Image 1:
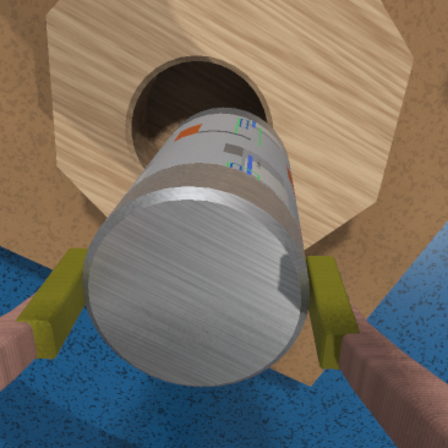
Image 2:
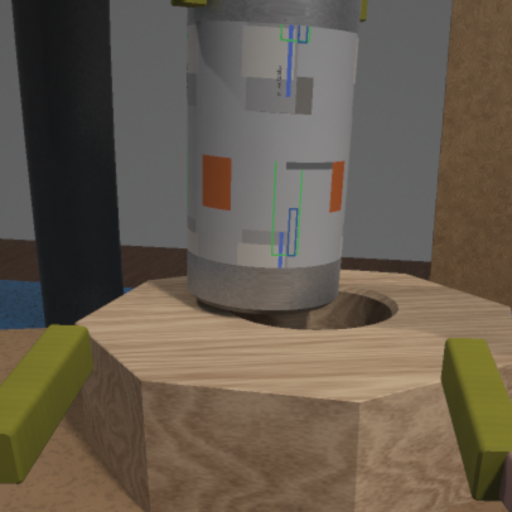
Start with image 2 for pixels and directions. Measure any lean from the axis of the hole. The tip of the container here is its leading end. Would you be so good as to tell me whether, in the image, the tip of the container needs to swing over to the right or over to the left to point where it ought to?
It needs to swing 2° over to the right.
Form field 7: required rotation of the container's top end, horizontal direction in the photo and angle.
Left, 2°
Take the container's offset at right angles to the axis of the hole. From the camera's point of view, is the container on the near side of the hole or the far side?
The far side.
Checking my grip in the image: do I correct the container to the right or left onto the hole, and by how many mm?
Right, 17 mm
